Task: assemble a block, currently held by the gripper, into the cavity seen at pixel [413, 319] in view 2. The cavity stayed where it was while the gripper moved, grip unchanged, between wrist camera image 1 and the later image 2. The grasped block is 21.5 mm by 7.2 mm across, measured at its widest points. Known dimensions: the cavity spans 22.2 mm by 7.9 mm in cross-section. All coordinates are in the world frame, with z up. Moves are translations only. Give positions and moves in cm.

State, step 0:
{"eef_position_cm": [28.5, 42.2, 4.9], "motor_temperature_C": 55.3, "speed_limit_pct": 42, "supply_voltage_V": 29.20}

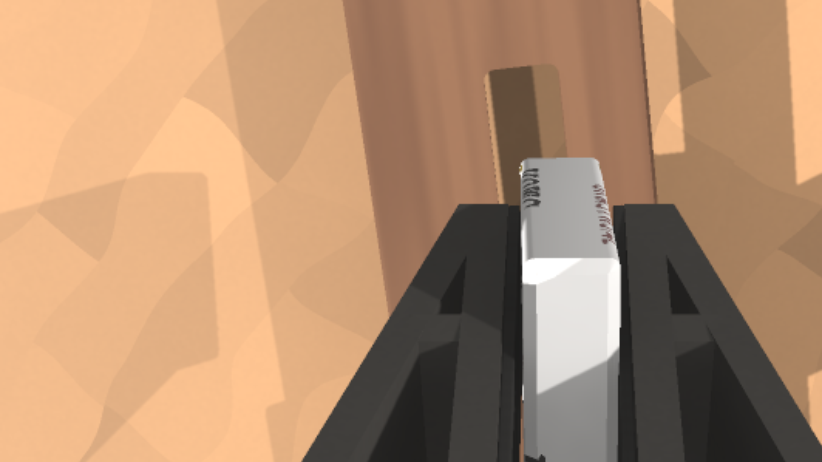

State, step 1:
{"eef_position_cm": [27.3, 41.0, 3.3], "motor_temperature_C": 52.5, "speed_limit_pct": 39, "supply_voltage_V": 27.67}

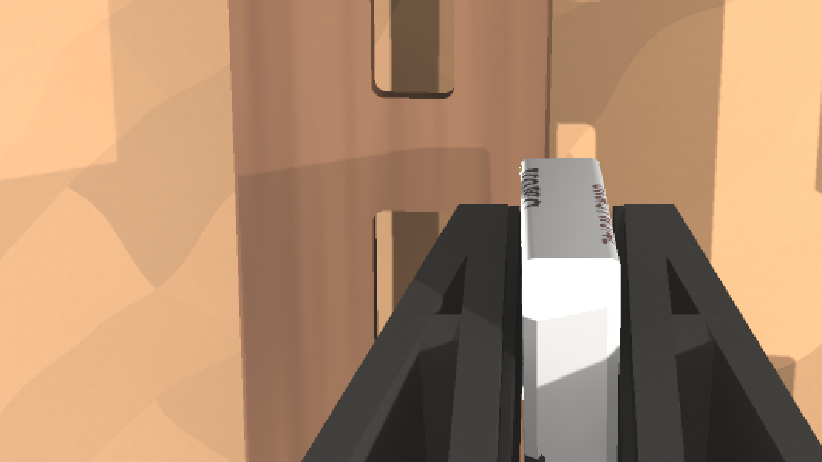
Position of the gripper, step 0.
[28.5, 42.2, 4.9]
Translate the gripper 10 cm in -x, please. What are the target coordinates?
[17.3, 41.0, 3.3]
